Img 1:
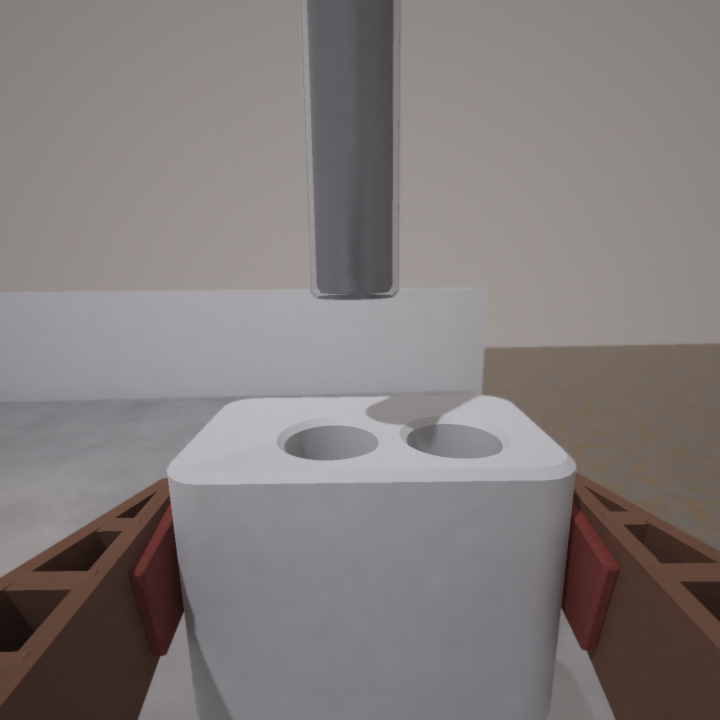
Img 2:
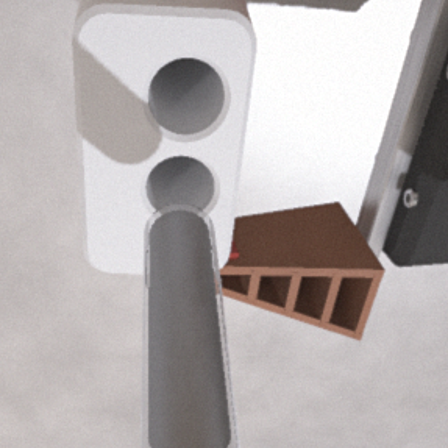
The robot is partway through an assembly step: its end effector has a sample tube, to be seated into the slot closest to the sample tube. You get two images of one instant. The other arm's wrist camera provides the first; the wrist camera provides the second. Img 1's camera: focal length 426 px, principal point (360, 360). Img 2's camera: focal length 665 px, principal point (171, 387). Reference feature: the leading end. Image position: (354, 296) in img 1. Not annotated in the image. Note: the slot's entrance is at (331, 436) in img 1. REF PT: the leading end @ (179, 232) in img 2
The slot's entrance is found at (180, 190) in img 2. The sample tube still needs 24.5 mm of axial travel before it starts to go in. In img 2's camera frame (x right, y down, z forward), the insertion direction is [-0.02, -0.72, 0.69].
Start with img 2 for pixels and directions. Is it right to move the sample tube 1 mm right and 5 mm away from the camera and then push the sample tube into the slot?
Yes. It's already straight, so go ahead.

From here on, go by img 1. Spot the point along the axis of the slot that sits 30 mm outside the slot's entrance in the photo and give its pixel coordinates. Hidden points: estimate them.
(326, 263)

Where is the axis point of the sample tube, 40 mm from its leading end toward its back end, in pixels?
(350, 24)

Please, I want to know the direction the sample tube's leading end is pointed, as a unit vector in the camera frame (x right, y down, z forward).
[0.01, 0.98, 0.22]

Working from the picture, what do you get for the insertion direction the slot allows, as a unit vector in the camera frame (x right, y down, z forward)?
[0.01, 0.98, 0.22]

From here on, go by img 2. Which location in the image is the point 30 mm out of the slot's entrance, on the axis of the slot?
(184, 265)

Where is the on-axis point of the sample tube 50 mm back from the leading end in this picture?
(188, 410)

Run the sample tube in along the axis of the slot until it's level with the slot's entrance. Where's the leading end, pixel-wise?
(175, 173)

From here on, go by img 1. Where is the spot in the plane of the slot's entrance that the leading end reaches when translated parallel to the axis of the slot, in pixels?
(356, 433)
